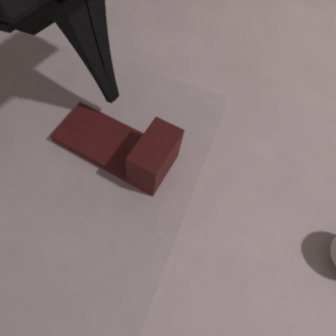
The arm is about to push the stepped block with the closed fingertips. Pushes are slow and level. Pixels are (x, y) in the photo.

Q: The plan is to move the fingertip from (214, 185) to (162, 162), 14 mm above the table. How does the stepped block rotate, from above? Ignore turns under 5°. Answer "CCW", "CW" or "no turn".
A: no turn
